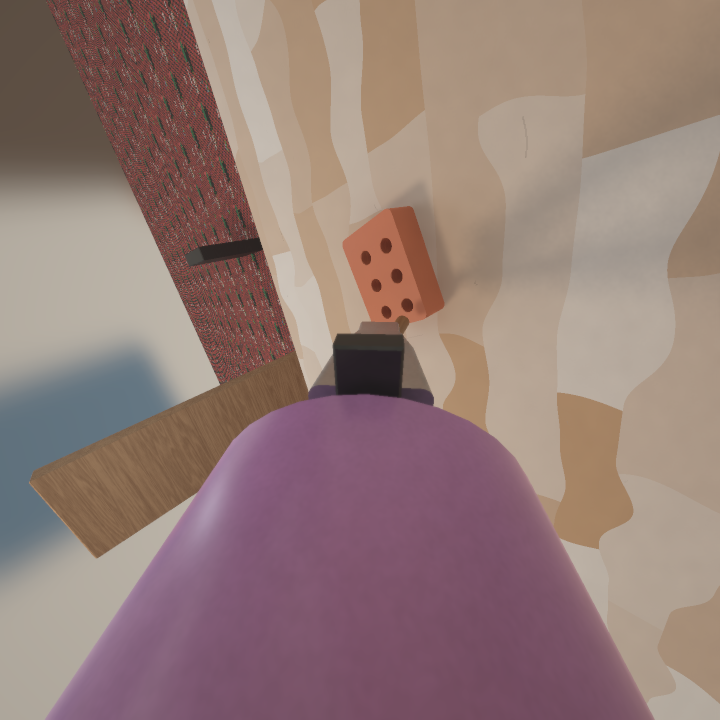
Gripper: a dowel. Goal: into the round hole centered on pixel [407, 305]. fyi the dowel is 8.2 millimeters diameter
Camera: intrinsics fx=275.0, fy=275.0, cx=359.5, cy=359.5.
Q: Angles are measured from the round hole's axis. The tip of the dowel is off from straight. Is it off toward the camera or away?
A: away

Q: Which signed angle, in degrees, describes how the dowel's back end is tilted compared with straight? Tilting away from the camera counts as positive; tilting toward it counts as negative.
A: -15.2°

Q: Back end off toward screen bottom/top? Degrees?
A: Toward screen bottom, 14.0°

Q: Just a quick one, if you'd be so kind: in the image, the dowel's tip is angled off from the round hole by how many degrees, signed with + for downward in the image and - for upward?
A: -14.0°

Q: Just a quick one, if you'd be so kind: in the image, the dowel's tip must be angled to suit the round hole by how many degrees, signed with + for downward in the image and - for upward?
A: +14.0°

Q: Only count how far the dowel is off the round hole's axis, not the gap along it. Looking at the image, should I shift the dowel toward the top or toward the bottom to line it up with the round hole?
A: Shift it toward the top of the image.
